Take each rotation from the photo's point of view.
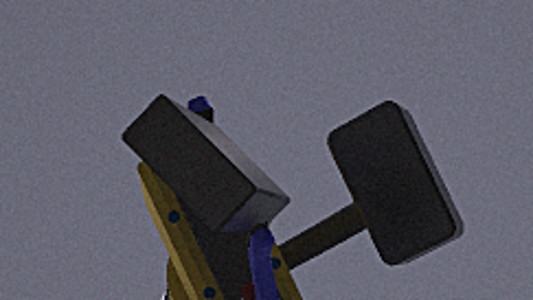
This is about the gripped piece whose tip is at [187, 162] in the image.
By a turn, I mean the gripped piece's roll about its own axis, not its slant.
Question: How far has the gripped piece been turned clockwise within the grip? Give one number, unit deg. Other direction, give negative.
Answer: -18

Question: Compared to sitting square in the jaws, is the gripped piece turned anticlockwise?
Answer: Yes
